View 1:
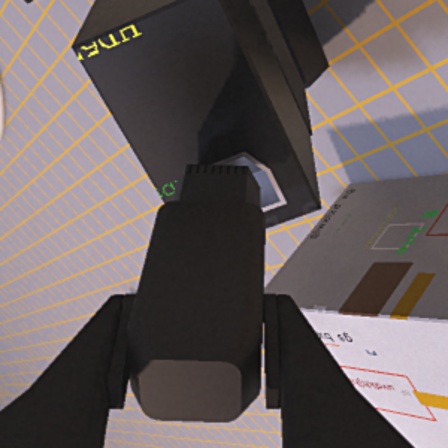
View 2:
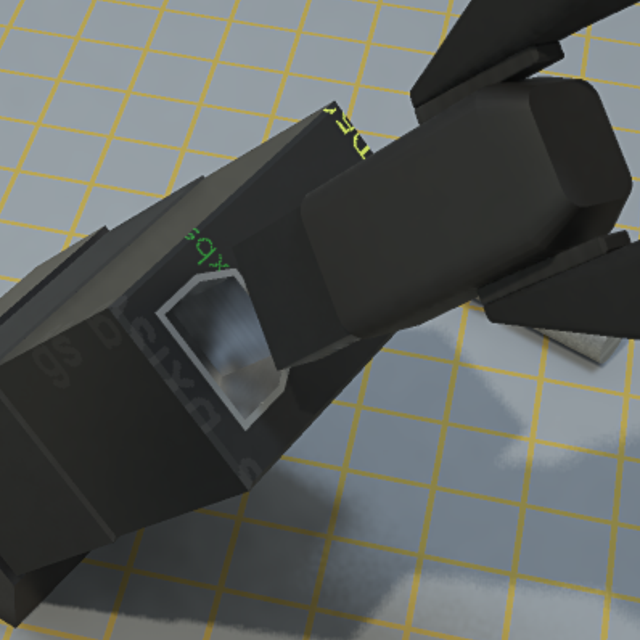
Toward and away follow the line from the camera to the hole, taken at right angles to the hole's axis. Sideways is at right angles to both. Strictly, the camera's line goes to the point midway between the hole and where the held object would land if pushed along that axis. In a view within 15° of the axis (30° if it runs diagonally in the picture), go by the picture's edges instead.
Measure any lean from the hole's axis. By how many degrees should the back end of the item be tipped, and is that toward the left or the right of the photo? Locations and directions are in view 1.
2.5°, toward the right.

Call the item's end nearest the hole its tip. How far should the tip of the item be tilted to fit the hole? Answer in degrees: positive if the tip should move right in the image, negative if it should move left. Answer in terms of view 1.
-2.5°

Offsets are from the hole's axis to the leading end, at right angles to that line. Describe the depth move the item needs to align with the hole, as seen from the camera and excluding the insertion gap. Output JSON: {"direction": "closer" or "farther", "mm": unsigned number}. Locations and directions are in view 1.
{"direction": "farther", "mm": 5.2}

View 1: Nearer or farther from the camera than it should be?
nearer

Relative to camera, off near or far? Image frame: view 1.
Near

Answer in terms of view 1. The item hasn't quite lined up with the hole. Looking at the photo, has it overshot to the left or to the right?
It has overshot to the left.

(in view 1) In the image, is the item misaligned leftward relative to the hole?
Yes

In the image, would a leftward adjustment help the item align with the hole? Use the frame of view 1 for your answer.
No

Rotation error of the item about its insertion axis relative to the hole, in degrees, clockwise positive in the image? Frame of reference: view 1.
+23.9

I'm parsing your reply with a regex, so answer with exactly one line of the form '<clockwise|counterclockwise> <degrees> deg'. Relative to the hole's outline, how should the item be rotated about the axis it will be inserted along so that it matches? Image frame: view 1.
counterclockwise 23.9 deg

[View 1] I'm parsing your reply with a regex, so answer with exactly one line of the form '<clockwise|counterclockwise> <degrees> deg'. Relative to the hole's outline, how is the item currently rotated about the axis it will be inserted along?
clockwise 23.9 deg
